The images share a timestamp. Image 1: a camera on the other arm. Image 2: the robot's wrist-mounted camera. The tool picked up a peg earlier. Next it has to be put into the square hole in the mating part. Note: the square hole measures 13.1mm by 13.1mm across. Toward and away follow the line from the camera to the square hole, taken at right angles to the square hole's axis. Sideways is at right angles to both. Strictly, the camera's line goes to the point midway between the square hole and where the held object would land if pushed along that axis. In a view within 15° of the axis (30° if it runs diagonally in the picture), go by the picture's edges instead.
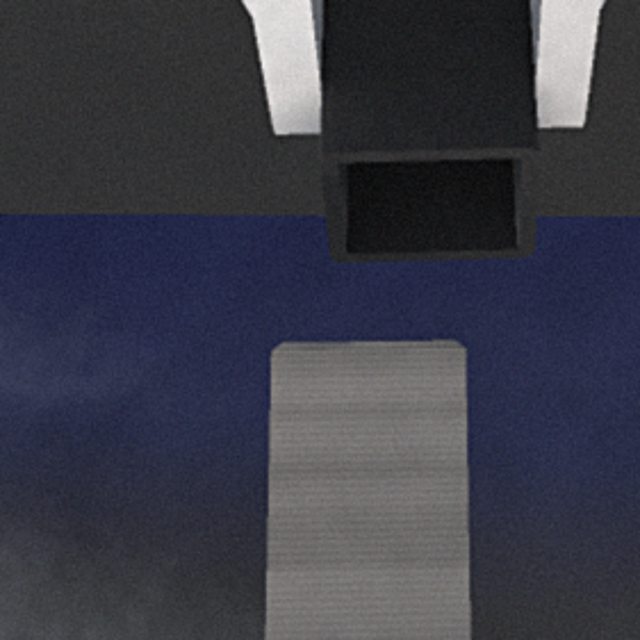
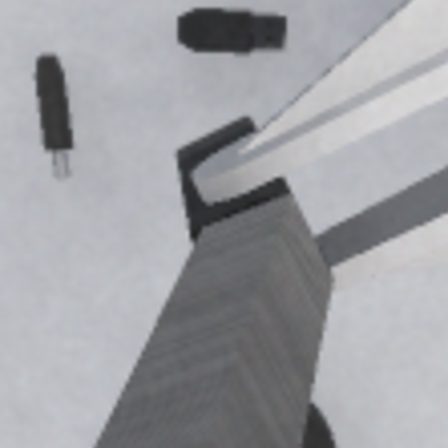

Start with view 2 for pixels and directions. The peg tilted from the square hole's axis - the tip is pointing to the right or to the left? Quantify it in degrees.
right, 14°
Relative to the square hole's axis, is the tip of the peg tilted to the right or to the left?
right
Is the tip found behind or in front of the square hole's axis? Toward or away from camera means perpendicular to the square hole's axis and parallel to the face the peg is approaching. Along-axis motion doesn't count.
in front
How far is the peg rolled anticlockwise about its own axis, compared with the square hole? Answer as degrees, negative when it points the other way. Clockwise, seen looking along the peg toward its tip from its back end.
-1
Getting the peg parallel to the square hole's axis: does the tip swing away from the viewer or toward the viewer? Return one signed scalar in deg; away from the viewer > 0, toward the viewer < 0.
1
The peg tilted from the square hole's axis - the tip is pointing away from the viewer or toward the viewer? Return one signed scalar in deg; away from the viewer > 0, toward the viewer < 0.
-1
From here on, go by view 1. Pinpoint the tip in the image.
(370, 360)
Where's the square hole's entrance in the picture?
(431, 207)
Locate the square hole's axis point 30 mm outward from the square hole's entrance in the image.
(441, 605)
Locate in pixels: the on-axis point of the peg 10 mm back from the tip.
(370, 507)
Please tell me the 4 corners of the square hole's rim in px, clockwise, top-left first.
(338, 162), (522, 157), (517, 249), (347, 254)
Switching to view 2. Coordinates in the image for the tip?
(268, 251)
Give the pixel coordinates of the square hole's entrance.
(262, 257)
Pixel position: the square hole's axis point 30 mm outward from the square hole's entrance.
(288, 329)
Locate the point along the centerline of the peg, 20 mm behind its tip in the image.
(247, 315)
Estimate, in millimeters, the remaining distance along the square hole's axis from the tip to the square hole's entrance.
13.1 mm
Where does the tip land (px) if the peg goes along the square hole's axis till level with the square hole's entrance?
(258, 225)
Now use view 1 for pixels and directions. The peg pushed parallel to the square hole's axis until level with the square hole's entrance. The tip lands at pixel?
(370, 197)
